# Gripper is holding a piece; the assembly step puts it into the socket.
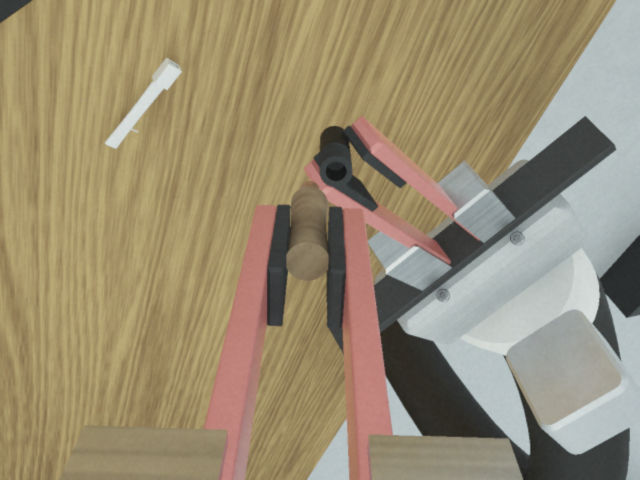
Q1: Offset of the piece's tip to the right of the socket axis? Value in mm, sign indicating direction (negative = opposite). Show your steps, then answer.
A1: Leading end at [309, 189], socket at [336, 172]
Gap along the axis ≈ 10.4 mm
Pushed straight in, it lands at [310, 171]
Its miss has a component of 25.4 px left
Scale that way ≈ 4.46 px/mm
Offset = 25.4 / 4.46 = 5.7 mm
Answer: -5.7

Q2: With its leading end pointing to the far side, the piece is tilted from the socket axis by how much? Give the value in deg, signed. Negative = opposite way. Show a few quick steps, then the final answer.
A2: Leading end at [309, 189]
30 mm back along its center line: [307, 259]
If it were straight, that would be at [306, 260]
The difference has a component of 0.8 px to the near side
At about 5.24 px/mm, that's 0.8 / 5.24 = 0.2 mm
Its back end leans asin(0.2 / 30) = 0° that way
Answer: 0

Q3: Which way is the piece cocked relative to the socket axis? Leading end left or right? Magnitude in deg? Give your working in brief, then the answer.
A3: Leading end at [309, 189]
30 mm back along its center line: [307, 259]
If it were straight, that would be at [306, 260]
The difference has a component of 0.8 px right
At about 6.01 px/mm, that's 0.8 / 6.01 = 0.1 mm
Its back end leans asin(0.1 / 30) = 0° that way
Answer: 0°

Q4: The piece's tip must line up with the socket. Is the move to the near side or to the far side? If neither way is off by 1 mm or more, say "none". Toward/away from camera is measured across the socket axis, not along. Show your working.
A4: Leading end at [309, 189], socket at [336, 172]
Gap along the axis ≈ 10.4 mm
Pushed straight in, it lands at [310, 171]
Its miss has a component of 0.6 px to the near side
Scale that way ≈ 4.18 px/mm
Offset = 0.6 / 4.18 = 0.1 mm
Answer: none

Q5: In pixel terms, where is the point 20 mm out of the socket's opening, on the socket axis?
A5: [338, 209]
